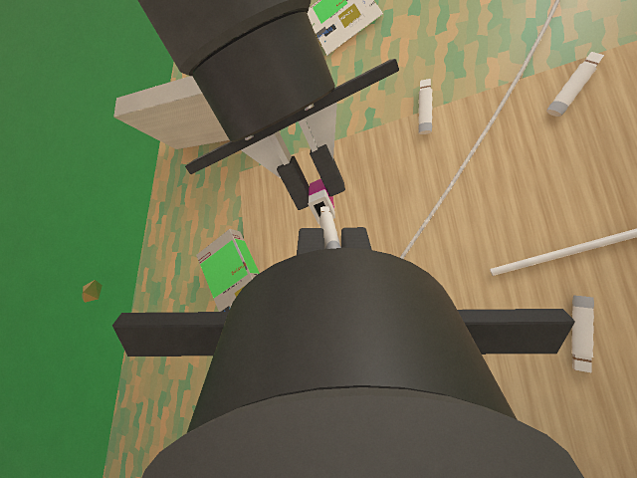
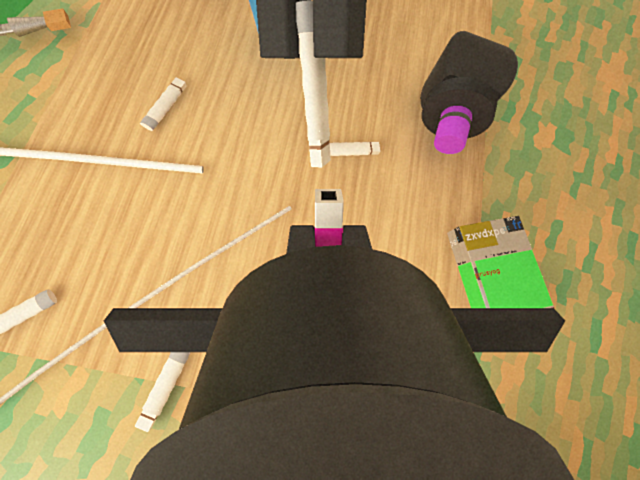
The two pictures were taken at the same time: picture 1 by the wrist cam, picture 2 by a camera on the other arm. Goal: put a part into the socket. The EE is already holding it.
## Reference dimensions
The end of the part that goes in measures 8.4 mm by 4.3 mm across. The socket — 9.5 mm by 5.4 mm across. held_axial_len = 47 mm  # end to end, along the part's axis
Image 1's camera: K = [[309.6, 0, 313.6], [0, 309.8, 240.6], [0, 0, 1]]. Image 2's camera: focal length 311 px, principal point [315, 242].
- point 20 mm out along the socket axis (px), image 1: [322, 227]
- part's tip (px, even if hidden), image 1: [324, 213]
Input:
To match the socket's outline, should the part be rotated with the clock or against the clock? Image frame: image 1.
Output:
against
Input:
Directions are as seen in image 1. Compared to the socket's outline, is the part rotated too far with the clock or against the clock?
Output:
with
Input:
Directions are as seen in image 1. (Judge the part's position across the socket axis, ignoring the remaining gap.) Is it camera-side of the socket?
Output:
Yes.
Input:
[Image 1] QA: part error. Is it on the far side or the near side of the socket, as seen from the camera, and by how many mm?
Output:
Near side, 4.8 mm
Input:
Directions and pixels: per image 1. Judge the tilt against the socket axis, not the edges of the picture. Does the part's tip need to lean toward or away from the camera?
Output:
It needs to lean toward the camera.
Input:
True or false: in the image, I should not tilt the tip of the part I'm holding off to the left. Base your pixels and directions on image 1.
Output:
True
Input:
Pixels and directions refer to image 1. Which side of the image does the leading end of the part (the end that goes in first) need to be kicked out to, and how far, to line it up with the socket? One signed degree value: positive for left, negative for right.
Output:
-4°
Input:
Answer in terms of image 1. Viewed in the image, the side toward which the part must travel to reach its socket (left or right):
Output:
Left
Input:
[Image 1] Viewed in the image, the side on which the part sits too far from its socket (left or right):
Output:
Right
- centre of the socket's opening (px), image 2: [328, 195]
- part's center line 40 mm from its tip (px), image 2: [311, 32]
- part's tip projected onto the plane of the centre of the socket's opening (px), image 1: [324, 203]
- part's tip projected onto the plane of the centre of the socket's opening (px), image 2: [320, 199]
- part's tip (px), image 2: [321, 163]
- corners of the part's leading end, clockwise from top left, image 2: [311, 166], [320, 160], [330, 160], [322, 167]
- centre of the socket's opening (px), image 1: [321, 210]
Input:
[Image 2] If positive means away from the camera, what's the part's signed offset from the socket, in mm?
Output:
-4.0 mm
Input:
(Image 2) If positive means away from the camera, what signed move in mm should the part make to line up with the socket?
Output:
+4.0 mm
